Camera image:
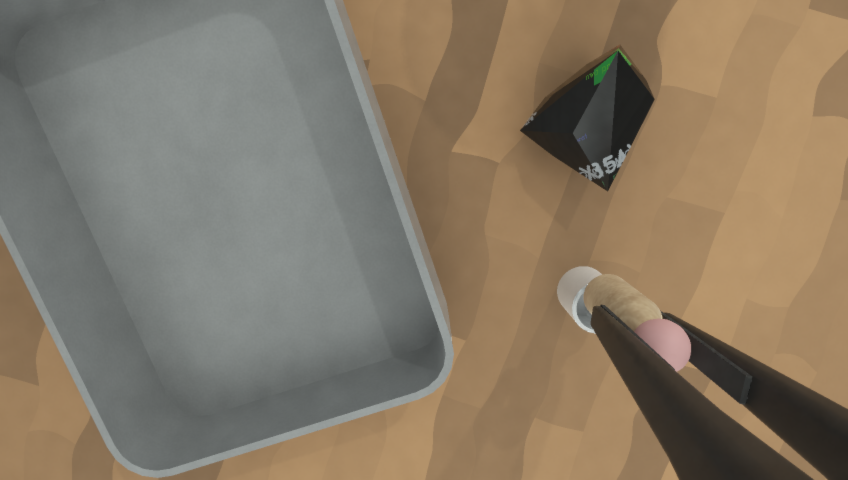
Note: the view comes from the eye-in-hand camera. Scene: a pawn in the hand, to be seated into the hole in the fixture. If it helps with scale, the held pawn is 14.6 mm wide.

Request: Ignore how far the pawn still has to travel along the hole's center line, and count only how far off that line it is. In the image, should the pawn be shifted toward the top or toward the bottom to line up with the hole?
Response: Toward the bottom

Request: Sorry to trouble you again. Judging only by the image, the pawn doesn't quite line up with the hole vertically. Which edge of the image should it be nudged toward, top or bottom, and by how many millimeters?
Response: Bottom, 5.2 mm

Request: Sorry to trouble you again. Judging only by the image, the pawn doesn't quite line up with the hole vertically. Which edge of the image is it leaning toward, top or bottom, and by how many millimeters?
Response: Top, 5.2 mm

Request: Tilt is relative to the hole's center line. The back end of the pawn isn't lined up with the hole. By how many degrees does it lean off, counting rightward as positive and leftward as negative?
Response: -2°

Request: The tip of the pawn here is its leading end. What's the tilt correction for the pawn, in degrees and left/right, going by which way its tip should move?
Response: 2° left

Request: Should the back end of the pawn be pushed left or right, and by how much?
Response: Right, 2°
